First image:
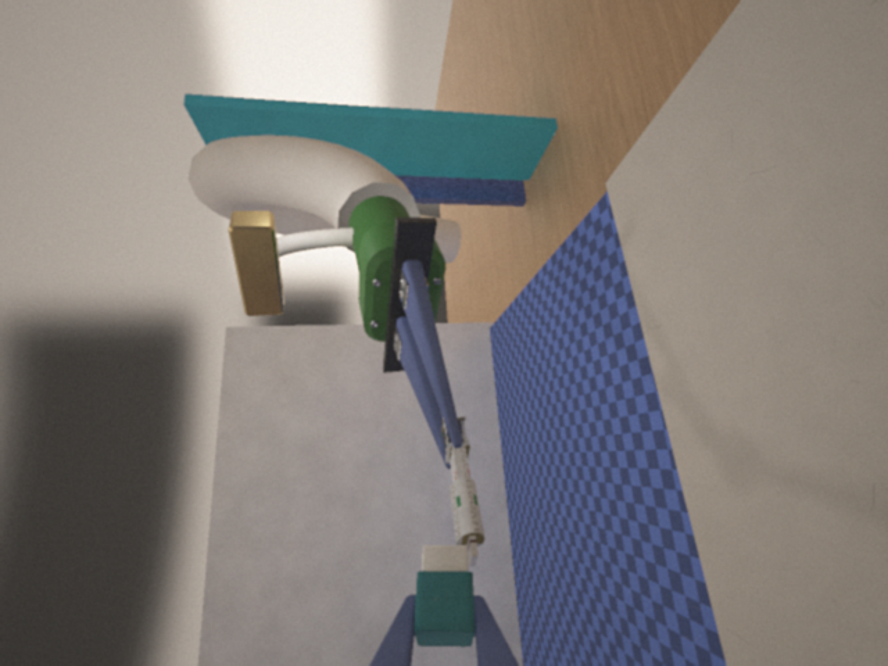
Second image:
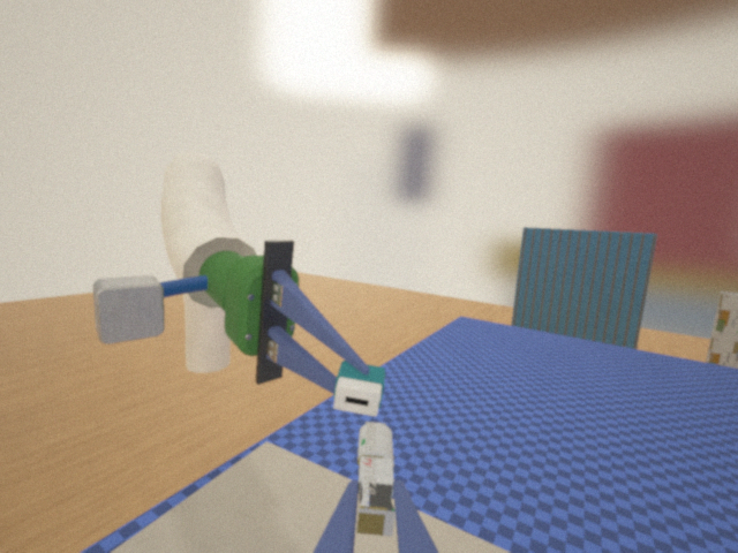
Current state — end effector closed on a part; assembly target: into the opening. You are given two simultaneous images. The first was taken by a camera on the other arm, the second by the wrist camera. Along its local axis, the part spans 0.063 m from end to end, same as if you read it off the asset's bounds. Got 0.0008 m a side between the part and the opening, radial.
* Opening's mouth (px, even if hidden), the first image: (445, 556)
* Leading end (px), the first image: (473, 561)
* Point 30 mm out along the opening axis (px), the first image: (445, 478)
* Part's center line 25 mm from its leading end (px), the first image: (464, 499)
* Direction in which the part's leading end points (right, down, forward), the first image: [0.11, 0.67, -0.73]
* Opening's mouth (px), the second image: (356, 401)
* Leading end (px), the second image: (375, 424)
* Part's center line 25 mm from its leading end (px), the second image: (375, 454)
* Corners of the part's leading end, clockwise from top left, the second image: (366, 421), (385, 423), (385, 427), (365, 425)
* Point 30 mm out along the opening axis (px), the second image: (349, 440)
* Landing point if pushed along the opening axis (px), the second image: (375, 422)
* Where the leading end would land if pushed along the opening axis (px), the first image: (473, 566)

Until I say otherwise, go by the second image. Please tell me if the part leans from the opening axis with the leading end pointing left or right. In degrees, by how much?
3° left

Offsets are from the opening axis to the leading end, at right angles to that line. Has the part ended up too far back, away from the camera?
Yes

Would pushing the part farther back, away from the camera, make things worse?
Yes

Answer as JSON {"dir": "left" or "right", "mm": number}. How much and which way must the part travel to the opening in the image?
{"dir": "left", "mm": 12.2}

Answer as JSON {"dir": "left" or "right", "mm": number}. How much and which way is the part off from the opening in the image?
{"dir": "right", "mm": 12.2}

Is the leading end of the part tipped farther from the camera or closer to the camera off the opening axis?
Farther

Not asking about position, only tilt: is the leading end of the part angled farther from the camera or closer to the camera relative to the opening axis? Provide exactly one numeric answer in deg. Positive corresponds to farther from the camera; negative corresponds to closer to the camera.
7

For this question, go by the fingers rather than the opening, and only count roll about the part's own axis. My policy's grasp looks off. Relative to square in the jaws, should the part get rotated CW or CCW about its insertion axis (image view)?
CCW

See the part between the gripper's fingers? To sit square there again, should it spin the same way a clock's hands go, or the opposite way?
It should spin the opposite way to a clock's hands, by 5°.
